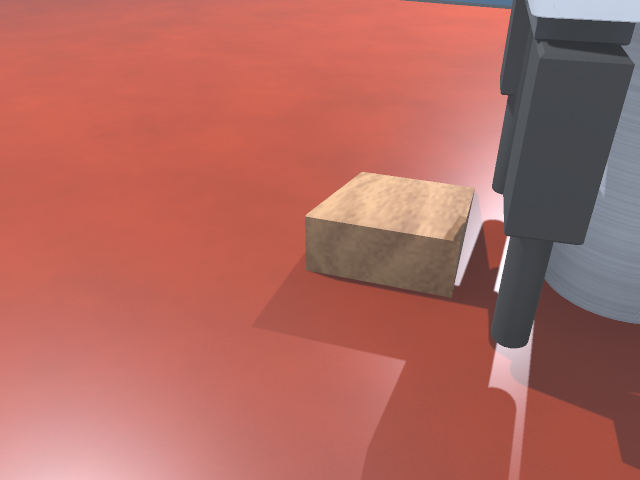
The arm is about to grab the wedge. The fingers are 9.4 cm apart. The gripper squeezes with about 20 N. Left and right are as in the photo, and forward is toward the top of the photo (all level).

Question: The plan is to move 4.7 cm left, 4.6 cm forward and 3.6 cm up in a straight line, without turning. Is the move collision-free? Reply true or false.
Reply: true
